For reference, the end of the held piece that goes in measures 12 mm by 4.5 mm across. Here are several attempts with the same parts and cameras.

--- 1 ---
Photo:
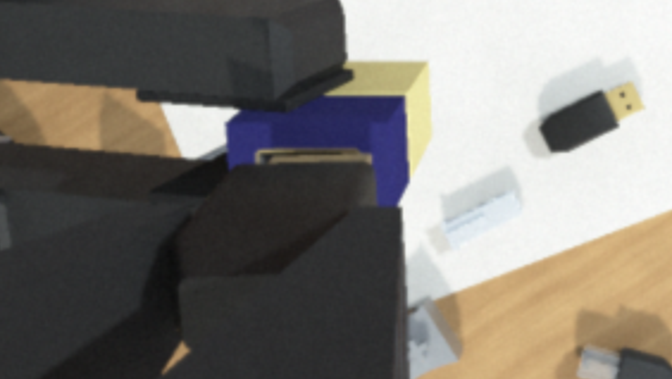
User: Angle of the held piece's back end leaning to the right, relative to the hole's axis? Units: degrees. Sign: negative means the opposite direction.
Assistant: +5
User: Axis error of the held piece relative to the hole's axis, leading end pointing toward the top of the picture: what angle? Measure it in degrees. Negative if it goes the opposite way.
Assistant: -1
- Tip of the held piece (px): x=323, y=171

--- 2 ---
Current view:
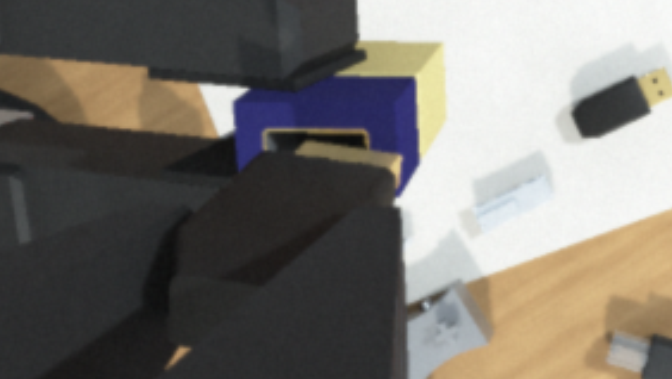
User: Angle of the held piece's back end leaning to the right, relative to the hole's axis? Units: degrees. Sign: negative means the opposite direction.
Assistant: 0
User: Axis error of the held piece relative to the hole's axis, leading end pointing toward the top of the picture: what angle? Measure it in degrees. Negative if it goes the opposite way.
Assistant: 0
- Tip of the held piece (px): x=352, y=164

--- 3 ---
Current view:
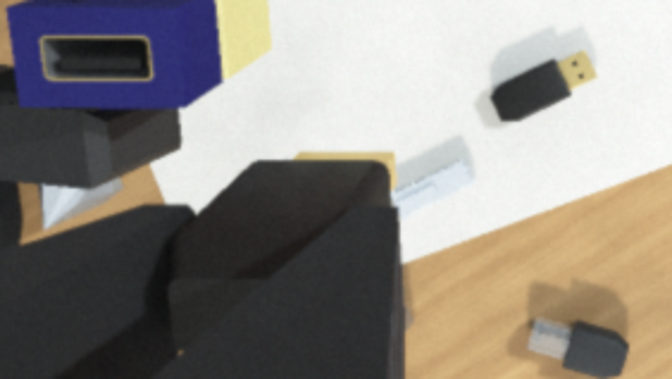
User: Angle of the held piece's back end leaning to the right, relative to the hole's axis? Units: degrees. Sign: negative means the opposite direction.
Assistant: 0
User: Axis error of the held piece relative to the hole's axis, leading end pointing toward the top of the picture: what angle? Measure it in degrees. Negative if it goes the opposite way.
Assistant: 0
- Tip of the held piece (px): x=348, y=167
